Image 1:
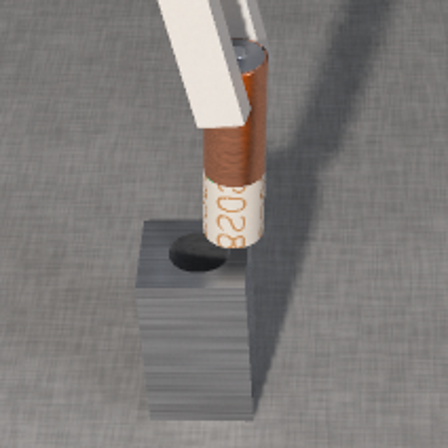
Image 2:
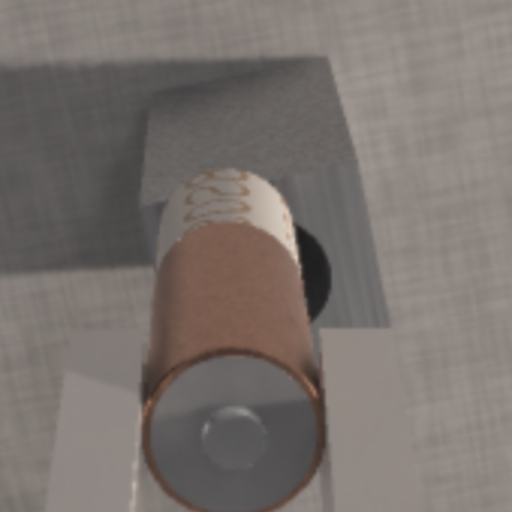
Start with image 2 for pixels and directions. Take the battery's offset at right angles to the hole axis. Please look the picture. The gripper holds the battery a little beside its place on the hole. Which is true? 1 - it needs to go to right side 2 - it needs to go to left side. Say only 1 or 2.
1

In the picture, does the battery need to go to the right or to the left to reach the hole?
It needs to go to the right.

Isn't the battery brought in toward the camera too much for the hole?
Yes

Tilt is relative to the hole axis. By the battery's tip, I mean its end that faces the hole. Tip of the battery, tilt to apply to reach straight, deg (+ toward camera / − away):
3°
